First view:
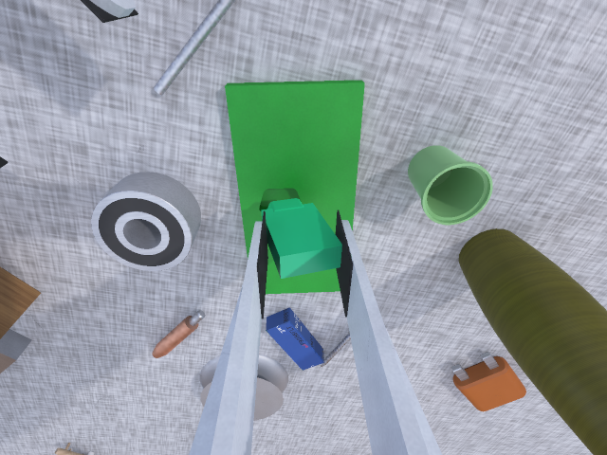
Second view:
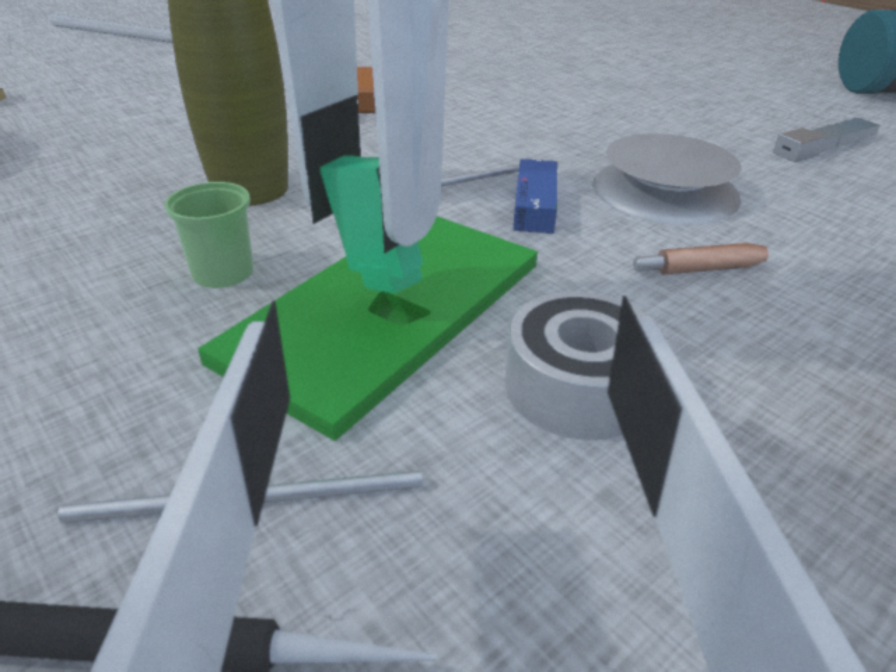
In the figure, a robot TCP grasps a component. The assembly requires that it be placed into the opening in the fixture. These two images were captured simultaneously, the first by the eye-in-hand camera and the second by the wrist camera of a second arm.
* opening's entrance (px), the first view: (280, 200)
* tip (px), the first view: (284, 210)
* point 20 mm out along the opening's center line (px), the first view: (279, 222)
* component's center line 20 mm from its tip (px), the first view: (296, 232)
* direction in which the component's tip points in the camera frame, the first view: [-0.28, -0.51, 0.81]
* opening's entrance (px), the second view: (395, 309)
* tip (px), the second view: (390, 283)
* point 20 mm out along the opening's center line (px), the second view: (393, 257)
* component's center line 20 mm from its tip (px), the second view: (374, 225)
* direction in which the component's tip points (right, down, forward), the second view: [0.20, 0.85, 0.49]
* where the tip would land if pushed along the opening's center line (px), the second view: (391, 307)
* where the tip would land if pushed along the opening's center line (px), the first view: (284, 200)
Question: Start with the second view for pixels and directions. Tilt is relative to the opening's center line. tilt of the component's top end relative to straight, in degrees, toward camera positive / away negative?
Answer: -9°
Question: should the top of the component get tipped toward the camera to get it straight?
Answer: yes
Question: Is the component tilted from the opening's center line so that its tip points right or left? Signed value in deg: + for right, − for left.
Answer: 12
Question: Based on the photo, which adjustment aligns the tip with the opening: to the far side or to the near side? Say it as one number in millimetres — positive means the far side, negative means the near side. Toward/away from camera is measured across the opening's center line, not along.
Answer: -1
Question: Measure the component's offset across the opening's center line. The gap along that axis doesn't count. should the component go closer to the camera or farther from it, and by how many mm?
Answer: closer to the camera, 1 mm
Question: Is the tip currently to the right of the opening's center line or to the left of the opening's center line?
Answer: left
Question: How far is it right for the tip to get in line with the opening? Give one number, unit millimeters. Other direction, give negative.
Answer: 1
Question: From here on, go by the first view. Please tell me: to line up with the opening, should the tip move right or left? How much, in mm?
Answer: 2 mm left
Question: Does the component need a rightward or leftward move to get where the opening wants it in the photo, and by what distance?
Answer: Leftward, 2 mm
